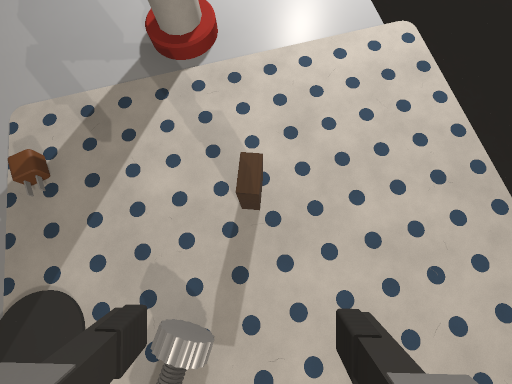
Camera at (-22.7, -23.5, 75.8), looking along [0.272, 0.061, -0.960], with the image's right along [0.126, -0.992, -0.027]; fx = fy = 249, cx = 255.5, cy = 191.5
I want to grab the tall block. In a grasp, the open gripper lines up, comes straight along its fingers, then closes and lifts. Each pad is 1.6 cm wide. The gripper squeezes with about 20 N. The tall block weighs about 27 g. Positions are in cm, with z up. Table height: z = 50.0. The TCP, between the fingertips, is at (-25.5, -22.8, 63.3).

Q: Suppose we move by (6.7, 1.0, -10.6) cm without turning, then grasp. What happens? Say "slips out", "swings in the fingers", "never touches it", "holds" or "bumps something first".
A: never touches it
